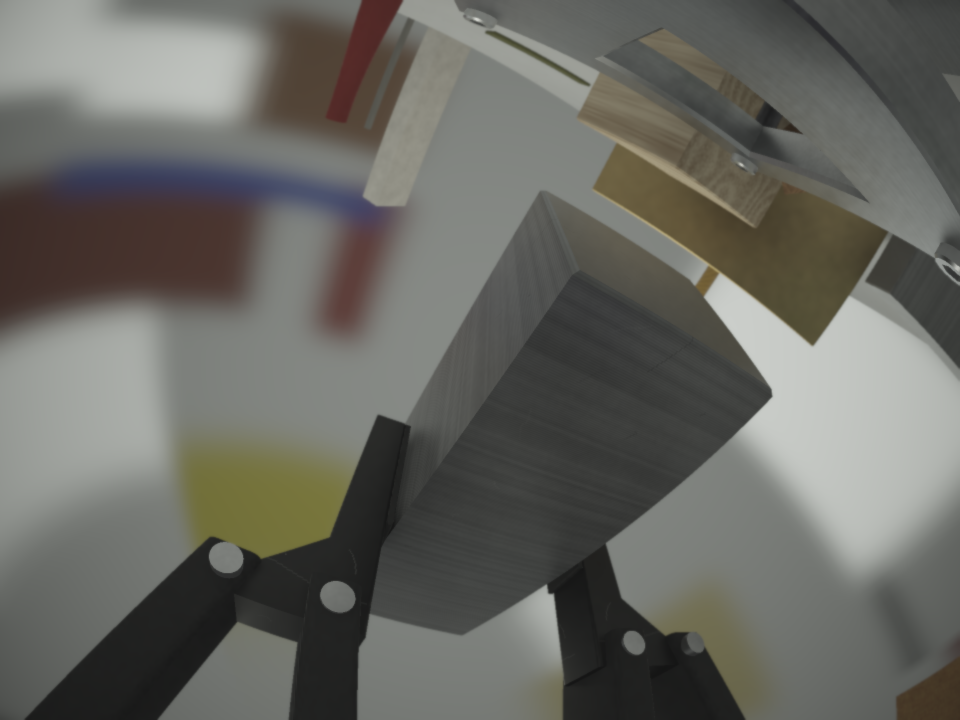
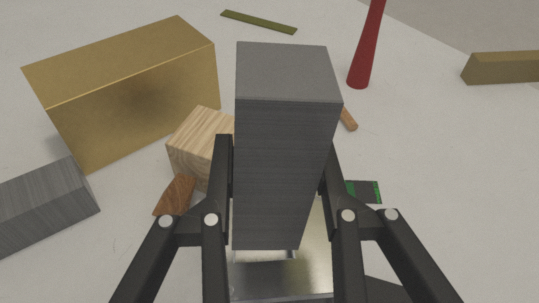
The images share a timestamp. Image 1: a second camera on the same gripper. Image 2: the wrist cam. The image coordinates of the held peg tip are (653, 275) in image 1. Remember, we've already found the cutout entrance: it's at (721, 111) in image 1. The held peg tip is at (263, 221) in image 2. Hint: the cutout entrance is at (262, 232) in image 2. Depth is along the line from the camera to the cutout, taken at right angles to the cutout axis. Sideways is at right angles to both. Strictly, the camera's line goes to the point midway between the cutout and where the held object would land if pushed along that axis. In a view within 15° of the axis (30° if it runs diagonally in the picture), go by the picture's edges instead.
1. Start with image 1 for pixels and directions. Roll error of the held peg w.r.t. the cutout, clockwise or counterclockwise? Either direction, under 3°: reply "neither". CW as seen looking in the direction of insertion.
neither

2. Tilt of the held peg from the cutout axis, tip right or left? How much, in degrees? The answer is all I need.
right, 4°

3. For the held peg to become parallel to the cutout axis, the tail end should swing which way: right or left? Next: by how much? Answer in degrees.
right, 4°

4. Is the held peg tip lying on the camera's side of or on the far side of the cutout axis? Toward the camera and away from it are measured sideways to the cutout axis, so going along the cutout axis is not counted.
camera's side

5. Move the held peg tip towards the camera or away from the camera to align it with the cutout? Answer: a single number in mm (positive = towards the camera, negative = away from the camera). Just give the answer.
-7

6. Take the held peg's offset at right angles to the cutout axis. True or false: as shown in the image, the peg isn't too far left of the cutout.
True

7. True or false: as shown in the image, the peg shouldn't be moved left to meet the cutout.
False
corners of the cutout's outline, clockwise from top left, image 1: (600, 60), (666, 33), (862, 197), (747, 155)
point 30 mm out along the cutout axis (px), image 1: (628, 273)
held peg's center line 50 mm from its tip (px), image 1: (487, 480)
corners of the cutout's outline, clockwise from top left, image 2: (233, 210), (286, 207), (293, 257), (234, 261)
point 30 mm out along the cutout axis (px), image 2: (262, 206)
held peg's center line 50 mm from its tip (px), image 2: (272, 159)
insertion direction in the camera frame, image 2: [-0.02, 0.66, 0.75]
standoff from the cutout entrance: 27 mm
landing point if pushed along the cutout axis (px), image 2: (263, 244)
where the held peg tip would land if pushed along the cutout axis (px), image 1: (746, 114)

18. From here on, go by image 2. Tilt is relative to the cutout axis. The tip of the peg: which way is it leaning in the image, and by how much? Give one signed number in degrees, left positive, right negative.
4°
